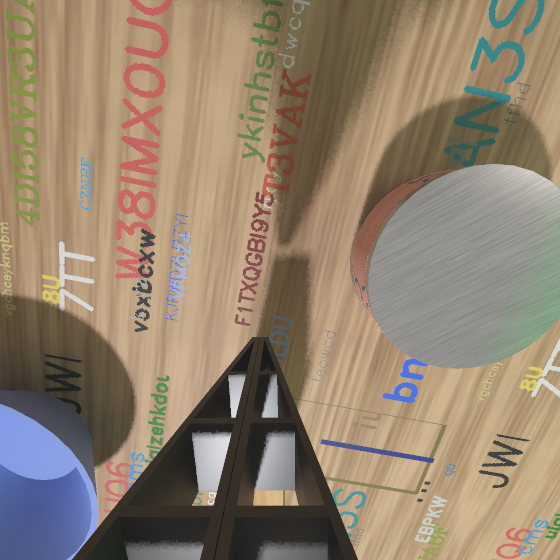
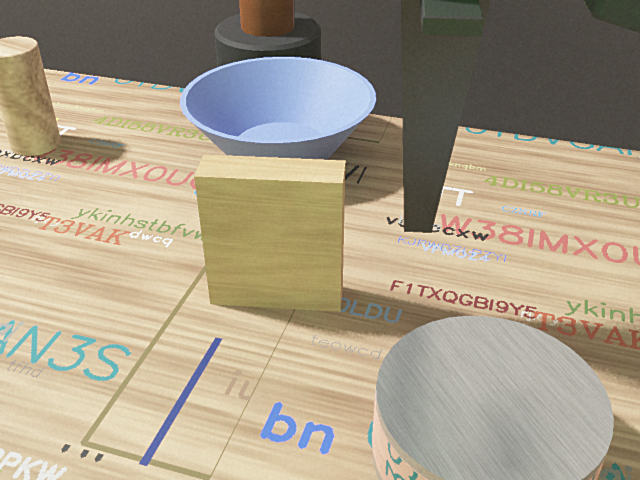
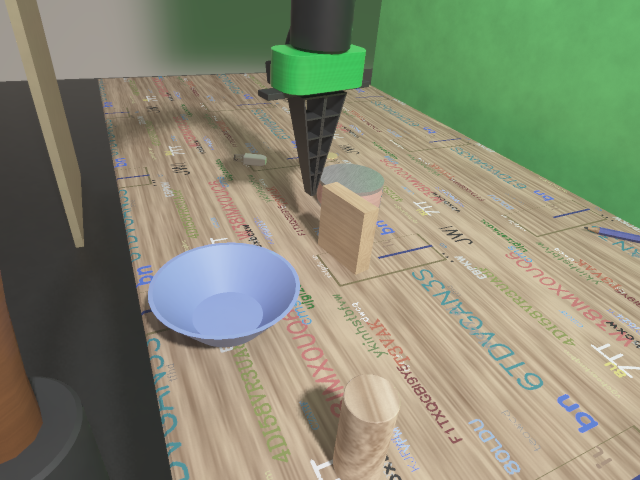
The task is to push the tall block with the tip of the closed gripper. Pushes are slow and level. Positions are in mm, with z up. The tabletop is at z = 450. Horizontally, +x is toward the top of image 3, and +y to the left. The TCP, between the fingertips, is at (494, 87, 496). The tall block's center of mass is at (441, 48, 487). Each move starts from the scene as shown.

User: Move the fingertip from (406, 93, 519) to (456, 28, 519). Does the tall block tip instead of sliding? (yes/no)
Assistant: yes

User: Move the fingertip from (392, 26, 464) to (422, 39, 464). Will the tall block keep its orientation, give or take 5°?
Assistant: Yes.
